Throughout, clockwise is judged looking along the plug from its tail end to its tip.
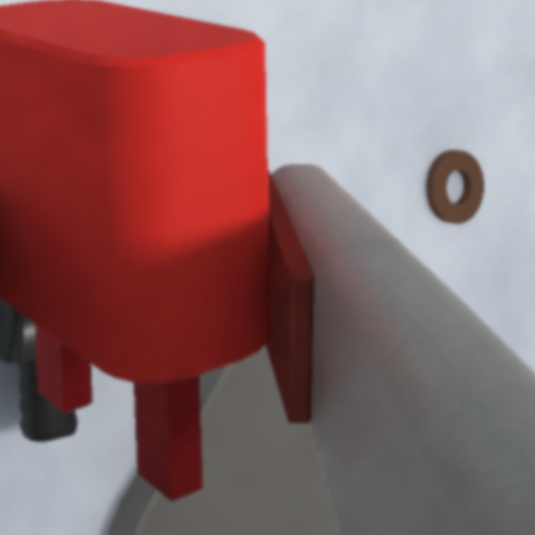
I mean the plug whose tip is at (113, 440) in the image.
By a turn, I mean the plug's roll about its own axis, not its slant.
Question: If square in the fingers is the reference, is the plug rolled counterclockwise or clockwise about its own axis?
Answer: Counterclockwise
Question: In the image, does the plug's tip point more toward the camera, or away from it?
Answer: Away
